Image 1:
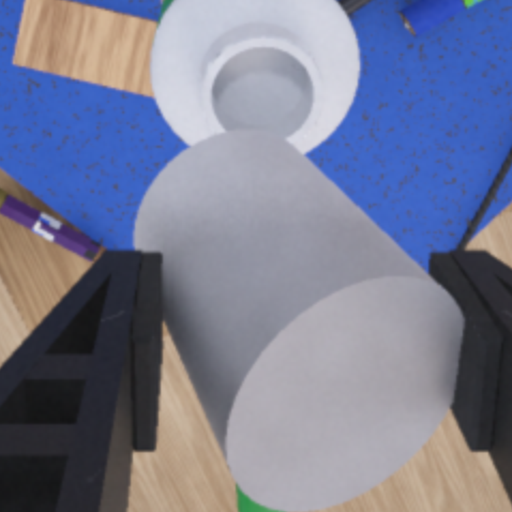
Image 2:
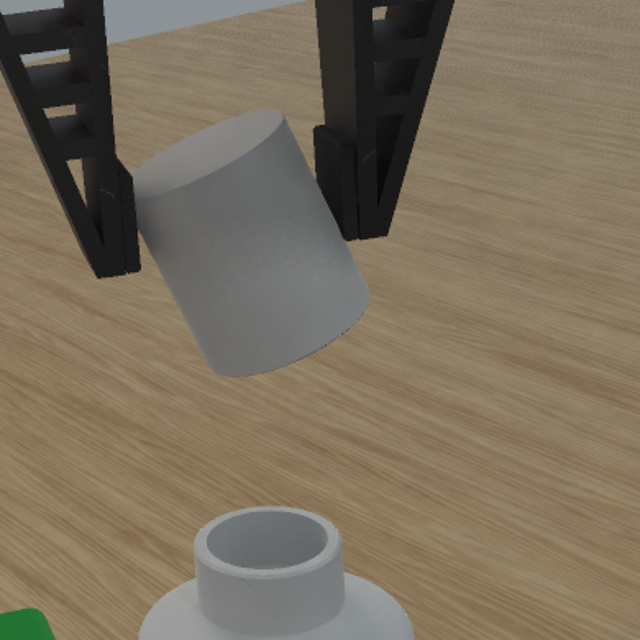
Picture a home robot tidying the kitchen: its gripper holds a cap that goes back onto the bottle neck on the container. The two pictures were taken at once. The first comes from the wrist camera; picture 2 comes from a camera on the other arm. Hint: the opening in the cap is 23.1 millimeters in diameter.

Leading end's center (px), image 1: [228, 218]
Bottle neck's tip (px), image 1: [262, 96]
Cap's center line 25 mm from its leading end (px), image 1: [326, 357]
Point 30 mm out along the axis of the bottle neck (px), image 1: [284, 174]
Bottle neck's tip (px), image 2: [266, 539]
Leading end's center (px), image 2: [289, 329]
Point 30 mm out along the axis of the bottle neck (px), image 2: [252, 351]
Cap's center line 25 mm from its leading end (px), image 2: [215, 183]
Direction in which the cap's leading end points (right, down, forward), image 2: [0.46, 0.86, 0.21]
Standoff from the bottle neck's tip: 29.9 mm
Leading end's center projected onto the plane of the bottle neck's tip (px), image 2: [301, 512]
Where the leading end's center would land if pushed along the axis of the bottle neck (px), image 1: [220, 130]
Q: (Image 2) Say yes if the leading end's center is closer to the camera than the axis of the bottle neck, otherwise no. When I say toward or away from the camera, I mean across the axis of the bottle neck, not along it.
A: No
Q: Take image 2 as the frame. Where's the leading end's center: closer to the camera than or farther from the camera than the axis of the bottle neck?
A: Farther
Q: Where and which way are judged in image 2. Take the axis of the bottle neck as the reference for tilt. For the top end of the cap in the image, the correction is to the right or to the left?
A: right
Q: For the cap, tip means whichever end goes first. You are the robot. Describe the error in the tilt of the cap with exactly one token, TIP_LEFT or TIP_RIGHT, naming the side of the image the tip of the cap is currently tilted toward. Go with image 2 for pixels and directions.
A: TIP_RIGHT
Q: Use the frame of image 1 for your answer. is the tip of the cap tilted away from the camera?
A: no
